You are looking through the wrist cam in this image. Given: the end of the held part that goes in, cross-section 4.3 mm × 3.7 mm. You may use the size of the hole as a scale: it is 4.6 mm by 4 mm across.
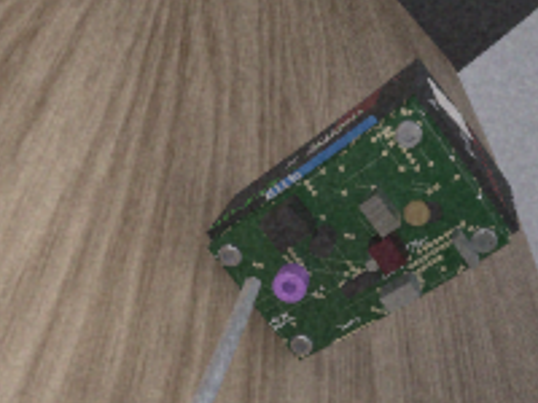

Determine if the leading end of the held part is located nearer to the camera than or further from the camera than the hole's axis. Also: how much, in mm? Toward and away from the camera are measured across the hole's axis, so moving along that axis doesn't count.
7 mm nearer
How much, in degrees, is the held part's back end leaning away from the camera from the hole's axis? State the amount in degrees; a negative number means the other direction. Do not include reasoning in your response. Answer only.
+1
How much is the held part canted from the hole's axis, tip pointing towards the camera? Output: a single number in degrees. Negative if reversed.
+1
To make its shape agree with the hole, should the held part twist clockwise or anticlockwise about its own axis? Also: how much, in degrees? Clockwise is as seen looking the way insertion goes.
Hard to tell from this view: probably between 9° clockwise and 39° anticlockwise. A closer look or another angle would help.
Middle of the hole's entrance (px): (288, 288)
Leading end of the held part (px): (253, 282)
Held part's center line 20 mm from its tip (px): (234, 329)
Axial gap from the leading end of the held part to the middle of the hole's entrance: 15 mm
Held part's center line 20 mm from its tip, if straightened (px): (229, 325)
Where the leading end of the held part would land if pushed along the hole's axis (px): (268, 255)
